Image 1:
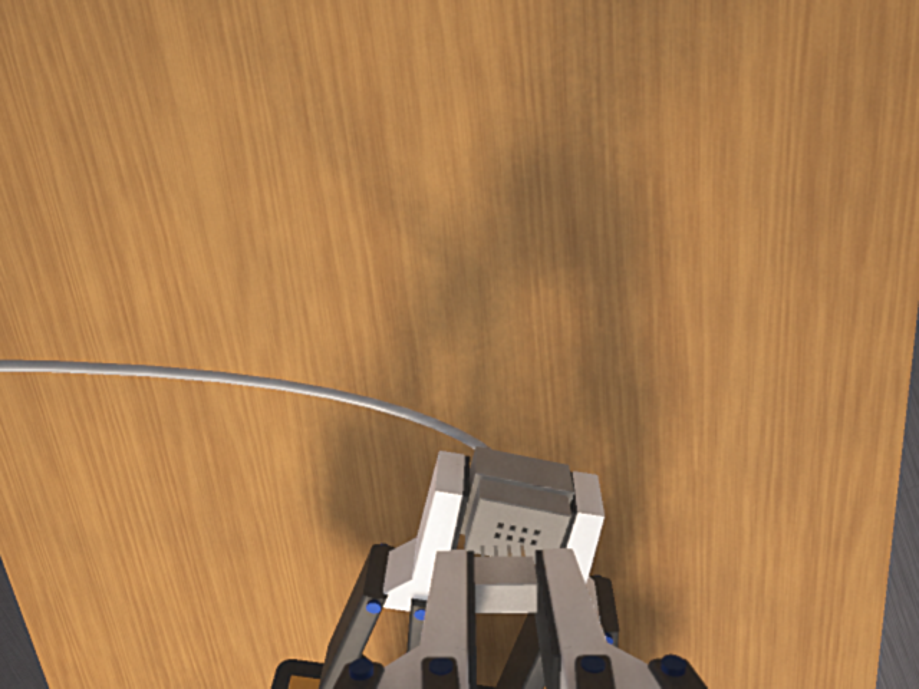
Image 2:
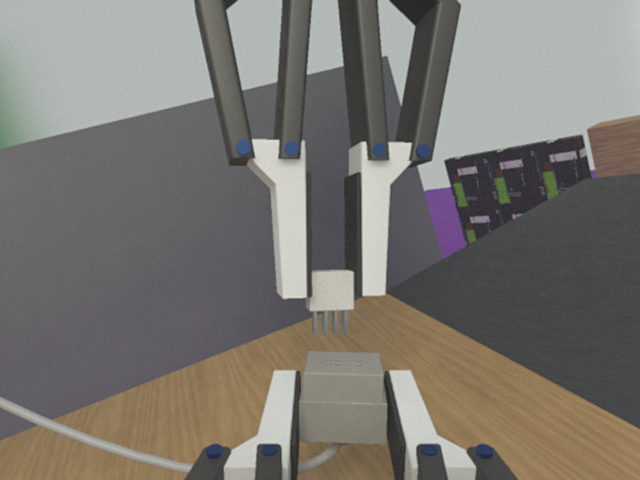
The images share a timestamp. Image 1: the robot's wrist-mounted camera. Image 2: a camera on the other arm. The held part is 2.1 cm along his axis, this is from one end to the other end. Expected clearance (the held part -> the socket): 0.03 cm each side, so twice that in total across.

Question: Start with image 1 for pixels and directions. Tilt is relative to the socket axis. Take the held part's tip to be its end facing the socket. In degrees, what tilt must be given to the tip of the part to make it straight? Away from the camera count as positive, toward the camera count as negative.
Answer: -9°

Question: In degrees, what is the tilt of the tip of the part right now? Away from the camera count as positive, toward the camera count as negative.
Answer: +9°

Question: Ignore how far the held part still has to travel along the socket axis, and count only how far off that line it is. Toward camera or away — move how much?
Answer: 2 mm away from the camera.

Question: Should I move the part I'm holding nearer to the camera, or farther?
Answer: I should move it farther.

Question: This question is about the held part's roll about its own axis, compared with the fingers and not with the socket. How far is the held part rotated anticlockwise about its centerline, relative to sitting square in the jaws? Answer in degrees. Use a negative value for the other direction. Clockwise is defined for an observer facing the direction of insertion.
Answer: 0

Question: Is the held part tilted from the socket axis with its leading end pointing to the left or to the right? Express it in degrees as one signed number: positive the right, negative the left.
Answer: -1

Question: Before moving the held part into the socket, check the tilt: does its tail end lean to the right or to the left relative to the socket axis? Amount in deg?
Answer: 1° right

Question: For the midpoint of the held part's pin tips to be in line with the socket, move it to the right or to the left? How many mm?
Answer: 4 mm right

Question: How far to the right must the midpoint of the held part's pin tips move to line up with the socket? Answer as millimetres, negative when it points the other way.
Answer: 4

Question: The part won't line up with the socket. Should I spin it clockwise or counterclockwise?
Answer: Spin it 14° clockwise.

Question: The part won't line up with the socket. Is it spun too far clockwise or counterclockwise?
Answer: It's spun 14° too far counterclockwise.
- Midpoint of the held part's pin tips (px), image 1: [502, 552]
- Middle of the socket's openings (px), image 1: [517, 534]
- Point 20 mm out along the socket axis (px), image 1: [521, 584]
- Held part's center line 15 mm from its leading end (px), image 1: [504, 584]
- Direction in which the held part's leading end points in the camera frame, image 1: [0.01, -0.26, 0.96]
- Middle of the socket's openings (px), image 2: [343, 362]
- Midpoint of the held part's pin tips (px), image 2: [329, 333]
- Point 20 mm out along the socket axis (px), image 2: [344, 306]
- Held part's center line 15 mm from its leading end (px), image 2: [329, 289]
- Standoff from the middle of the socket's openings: 10 mm
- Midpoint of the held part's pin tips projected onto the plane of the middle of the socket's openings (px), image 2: [329, 361]
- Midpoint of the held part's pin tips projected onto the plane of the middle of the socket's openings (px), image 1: [501, 528]
